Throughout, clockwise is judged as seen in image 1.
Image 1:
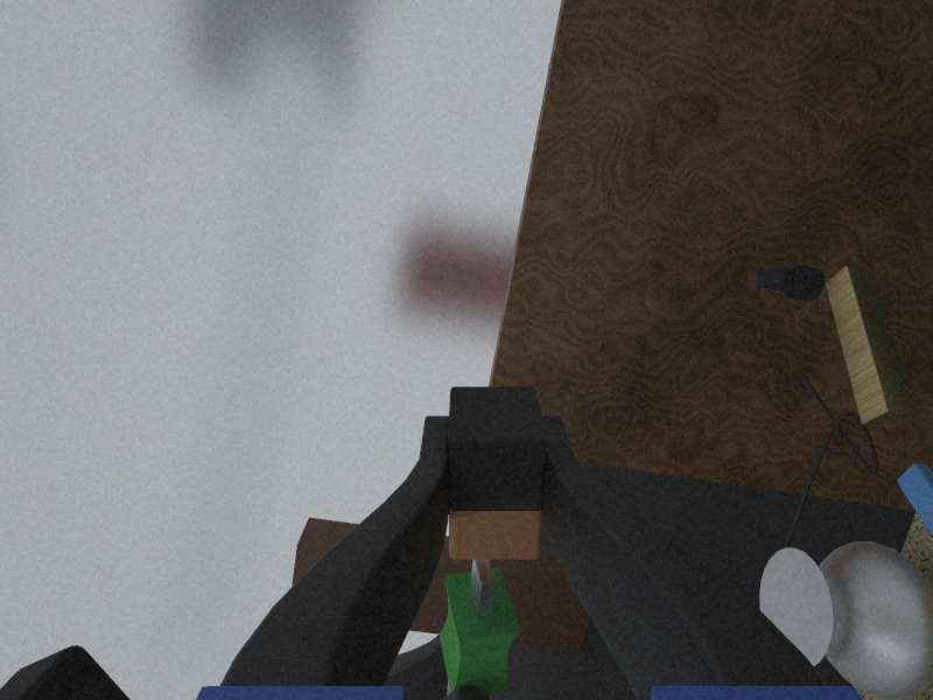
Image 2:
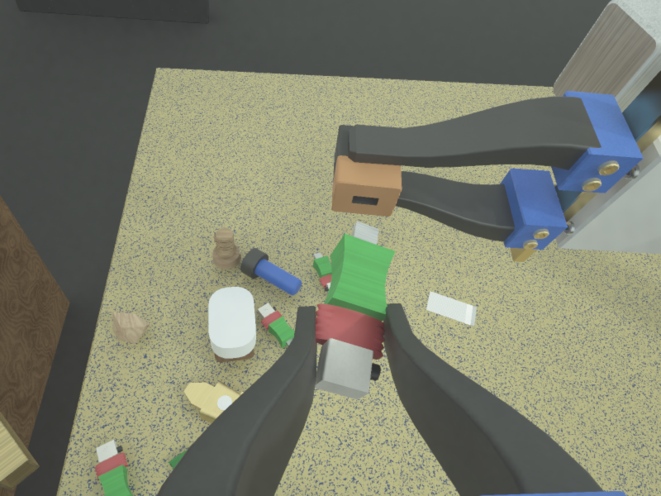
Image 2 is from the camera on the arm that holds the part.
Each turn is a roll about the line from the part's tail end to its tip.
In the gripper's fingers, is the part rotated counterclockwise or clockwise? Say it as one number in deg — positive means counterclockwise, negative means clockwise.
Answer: 20
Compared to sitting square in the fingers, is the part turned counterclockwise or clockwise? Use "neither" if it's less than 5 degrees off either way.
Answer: counterclockwise
